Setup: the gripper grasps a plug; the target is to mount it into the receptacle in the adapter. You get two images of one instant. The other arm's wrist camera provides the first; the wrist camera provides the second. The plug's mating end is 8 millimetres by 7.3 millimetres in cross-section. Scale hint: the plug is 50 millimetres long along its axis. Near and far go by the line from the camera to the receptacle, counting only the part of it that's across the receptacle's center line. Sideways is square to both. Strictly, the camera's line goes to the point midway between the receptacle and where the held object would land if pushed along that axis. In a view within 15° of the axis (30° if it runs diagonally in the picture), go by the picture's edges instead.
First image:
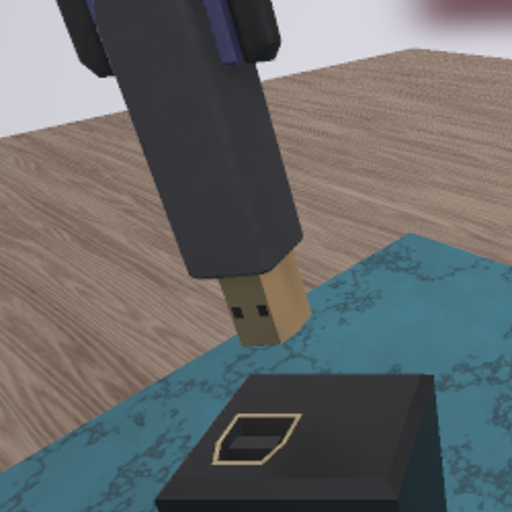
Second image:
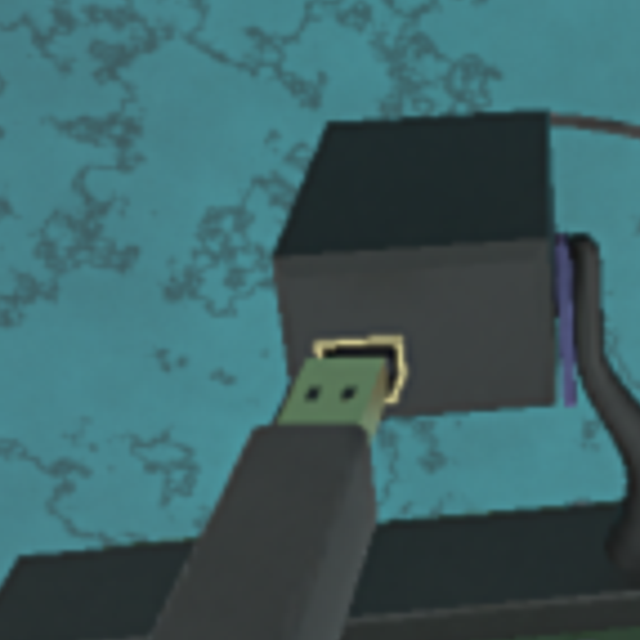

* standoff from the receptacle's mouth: 12.3 mm
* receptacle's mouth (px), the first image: (254, 438)
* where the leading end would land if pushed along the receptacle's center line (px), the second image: (368, 313)
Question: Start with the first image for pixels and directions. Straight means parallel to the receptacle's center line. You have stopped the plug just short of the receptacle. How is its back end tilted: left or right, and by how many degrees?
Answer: Left, 4°
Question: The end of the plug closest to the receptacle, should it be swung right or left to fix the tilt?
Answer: It should be swung left.
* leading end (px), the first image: (274, 331)
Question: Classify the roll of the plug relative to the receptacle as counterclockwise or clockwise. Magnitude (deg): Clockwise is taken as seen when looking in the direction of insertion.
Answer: 0°
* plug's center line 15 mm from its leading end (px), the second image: (306, 495)
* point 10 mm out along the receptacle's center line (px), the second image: (347, 433)
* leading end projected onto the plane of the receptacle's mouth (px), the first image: (289, 397)
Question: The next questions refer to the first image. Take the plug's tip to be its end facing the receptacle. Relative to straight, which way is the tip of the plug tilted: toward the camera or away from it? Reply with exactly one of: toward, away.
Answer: toward
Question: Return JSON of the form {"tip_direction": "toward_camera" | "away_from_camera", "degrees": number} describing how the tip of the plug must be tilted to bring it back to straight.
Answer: {"tip_direction": "away_from_camera", "degrees": 4}
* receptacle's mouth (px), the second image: (362, 372)
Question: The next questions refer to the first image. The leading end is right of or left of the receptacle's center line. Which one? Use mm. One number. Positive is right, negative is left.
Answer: 5.5
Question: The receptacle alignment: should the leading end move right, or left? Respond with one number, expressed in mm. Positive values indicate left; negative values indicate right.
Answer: 5.5
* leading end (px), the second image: (349, 386)
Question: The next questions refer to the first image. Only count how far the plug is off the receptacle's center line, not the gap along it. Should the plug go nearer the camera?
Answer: Yes
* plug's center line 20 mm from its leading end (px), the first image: (233, 204)
